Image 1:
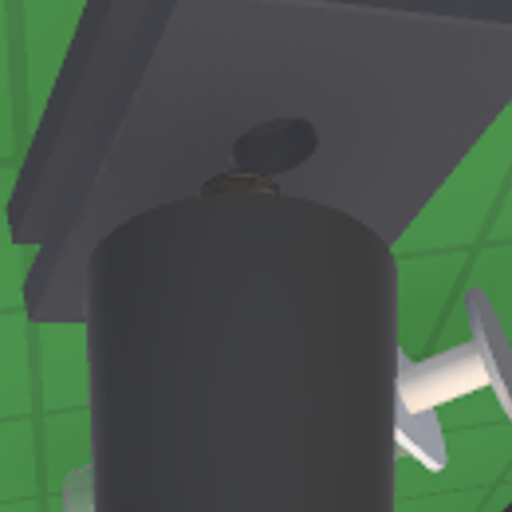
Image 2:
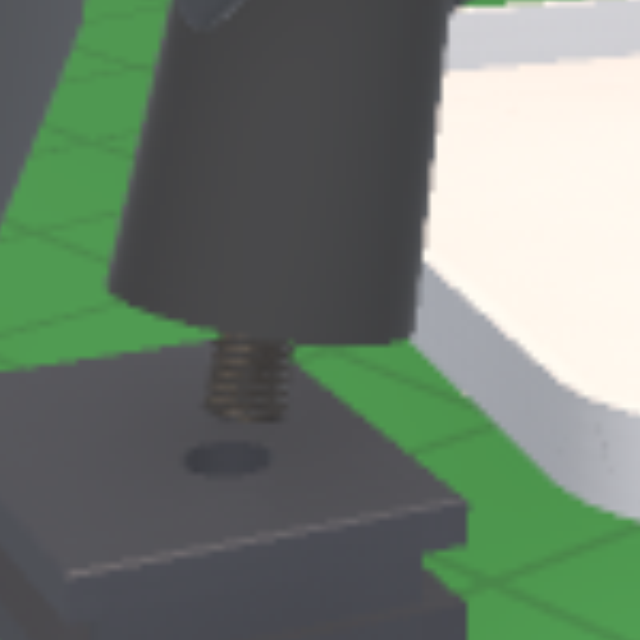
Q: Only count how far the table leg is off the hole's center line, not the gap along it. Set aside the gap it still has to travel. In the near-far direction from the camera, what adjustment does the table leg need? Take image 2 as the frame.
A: Move it nearer the camera.
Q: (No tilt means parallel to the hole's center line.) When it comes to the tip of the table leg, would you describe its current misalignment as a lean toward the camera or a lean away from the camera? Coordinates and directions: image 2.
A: Toward
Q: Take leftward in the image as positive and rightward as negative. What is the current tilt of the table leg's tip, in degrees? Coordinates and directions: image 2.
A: 10°
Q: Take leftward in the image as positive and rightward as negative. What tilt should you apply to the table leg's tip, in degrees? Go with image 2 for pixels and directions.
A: -10°
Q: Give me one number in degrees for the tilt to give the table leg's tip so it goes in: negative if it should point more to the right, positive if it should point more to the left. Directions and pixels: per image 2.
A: -10°
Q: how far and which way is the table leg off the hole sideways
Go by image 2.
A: 1.4 mm right
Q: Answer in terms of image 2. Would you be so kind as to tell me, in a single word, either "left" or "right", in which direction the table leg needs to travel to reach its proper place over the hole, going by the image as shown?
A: left
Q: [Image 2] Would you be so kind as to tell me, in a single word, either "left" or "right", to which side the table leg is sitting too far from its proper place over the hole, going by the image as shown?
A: right
